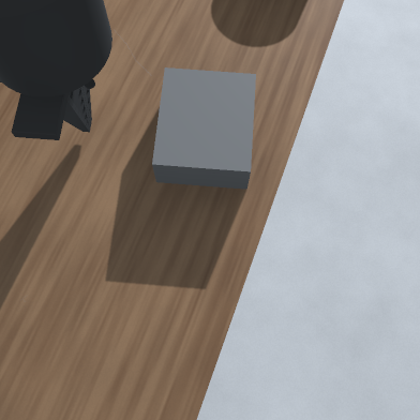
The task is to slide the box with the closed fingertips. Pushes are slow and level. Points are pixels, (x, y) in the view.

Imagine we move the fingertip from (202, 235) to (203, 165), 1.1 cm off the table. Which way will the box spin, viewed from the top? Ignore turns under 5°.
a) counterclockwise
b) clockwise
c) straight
c
